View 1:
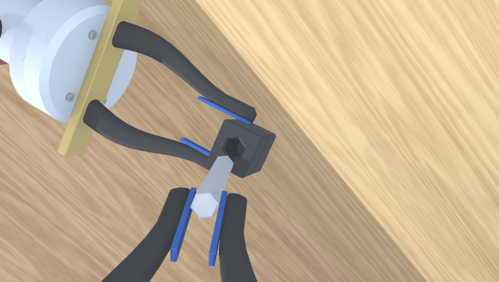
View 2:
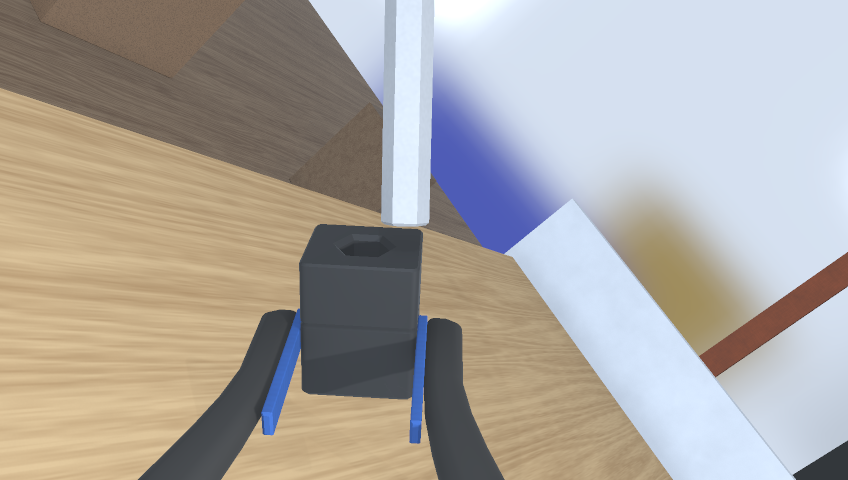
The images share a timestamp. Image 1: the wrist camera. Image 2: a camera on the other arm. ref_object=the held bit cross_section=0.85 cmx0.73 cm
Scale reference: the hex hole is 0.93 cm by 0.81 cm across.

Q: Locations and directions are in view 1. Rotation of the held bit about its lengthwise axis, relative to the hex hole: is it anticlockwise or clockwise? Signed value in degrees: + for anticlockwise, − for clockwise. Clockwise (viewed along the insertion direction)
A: 1
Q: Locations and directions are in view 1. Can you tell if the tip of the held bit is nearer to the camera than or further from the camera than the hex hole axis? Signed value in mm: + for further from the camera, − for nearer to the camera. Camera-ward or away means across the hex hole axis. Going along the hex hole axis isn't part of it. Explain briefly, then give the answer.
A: View 1: tip at [224, 164], hex hole at [233, 148]
View 2: tip at [405, 224], hex hole at [364, 245]
Let g be the gap along the axis, d the offset away from view 1's camera, and s the offset downward in view 1
s ≈ 5.6 mm
In view 1 it looks 5.3 mm out along the axis: 0.34 g + 0.94 d - 0.04 s = 5.3
In view 2 it looks 3.7 mm out along the axis: 0.92 g - 0.33 d + 0.21 s = 3.7
Solving: g = 4.3 mm, d = 4.3 mm
Final answer: 4.3
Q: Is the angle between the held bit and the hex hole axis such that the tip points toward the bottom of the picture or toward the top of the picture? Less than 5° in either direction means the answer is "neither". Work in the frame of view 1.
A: up
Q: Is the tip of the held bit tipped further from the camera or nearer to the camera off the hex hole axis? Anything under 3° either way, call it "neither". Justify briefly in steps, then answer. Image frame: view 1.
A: Tip at [224, 164]
50 mm back along its center line: [209, 195]
If it were straight, that would be at [168, 179]
The difference has a component of 33.7 px nearer to the camera
At about 2.84 px/mm, that's 33.7 / 2.84 = 11.9 mm
Its back end leans asin(11.9 / 50) = 14° that way, so its tip points further from the camera
Final answer: further
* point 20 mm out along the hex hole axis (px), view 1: [216, 151]
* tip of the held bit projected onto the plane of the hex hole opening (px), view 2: [404, 247]
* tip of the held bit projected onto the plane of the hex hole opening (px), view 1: [227, 163]
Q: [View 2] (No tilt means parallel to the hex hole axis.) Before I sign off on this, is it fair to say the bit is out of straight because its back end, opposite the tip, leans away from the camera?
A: Yes
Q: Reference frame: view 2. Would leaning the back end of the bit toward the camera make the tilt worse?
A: No
